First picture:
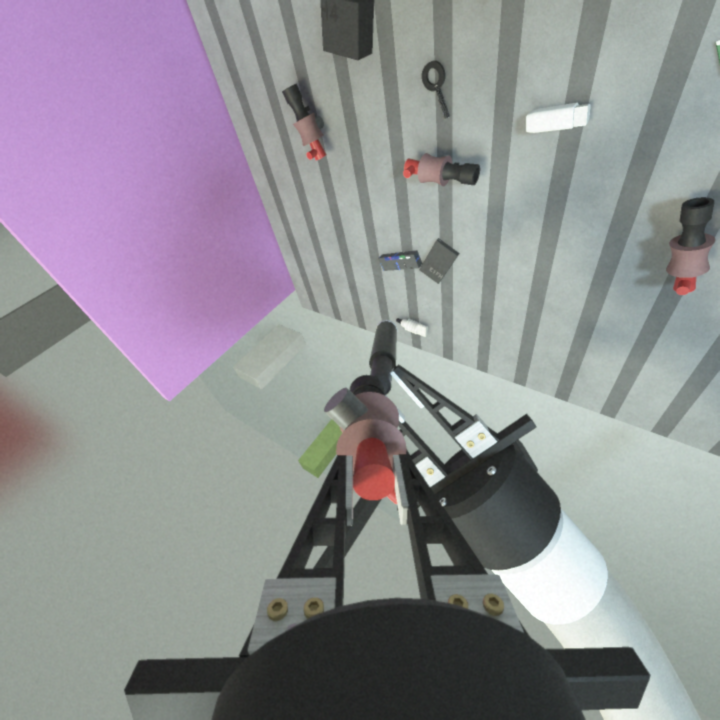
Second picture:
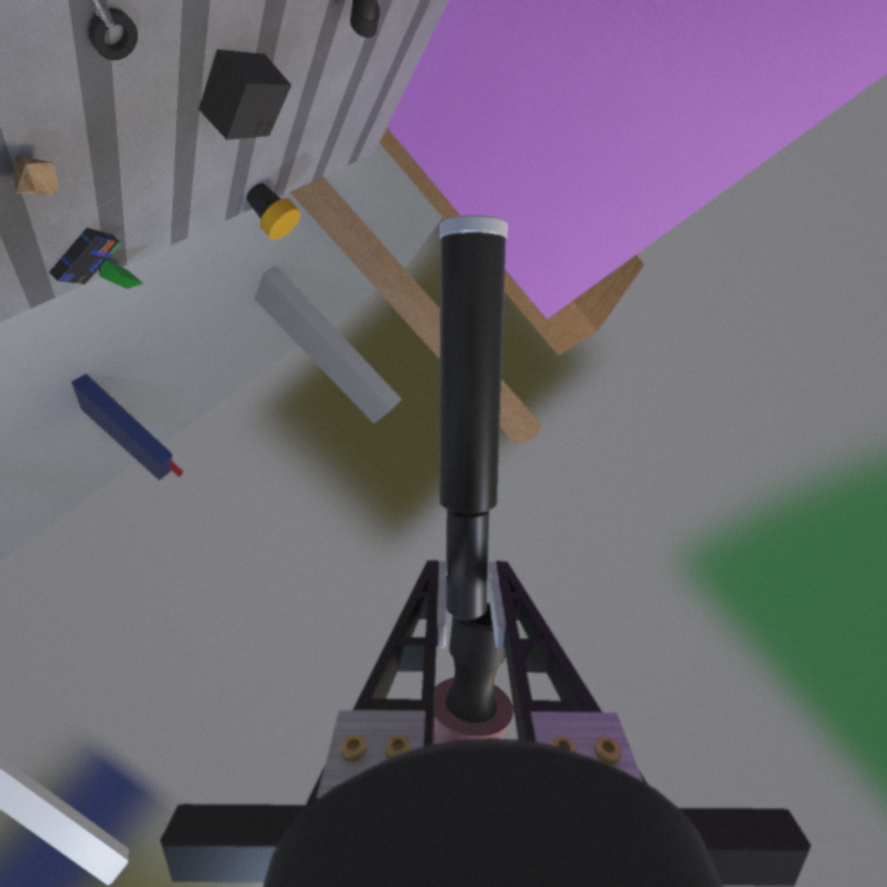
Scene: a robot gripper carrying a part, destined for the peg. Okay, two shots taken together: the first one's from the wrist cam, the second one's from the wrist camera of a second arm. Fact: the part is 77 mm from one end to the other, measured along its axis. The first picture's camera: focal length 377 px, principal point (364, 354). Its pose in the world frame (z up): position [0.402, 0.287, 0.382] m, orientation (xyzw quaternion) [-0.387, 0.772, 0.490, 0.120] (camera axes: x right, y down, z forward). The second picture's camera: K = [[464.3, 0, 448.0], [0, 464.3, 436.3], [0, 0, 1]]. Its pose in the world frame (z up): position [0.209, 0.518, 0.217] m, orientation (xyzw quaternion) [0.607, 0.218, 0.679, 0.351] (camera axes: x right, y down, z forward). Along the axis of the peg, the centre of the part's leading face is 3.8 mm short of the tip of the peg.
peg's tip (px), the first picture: (379, 387)
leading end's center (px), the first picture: (366, 390)
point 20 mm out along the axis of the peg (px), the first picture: (377, 403)
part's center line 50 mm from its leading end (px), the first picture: (370, 440)
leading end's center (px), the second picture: (481, 614)
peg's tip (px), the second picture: (465, 612)
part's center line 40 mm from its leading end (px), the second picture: (468, 723)
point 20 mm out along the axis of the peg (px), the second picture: (464, 666)
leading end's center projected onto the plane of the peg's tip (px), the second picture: (481, 604)
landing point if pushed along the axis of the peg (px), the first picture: (367, 387)

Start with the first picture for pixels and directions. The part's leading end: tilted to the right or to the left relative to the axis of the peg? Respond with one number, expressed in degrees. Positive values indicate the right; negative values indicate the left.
-7

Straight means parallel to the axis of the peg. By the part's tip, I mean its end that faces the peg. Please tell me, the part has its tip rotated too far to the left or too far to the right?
Too far to the left.

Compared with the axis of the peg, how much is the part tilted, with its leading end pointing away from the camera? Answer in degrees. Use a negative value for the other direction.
1

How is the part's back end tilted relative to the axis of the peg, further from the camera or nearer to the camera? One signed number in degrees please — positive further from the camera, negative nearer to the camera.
-1

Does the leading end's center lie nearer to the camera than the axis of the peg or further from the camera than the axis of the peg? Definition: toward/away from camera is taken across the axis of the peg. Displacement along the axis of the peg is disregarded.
further
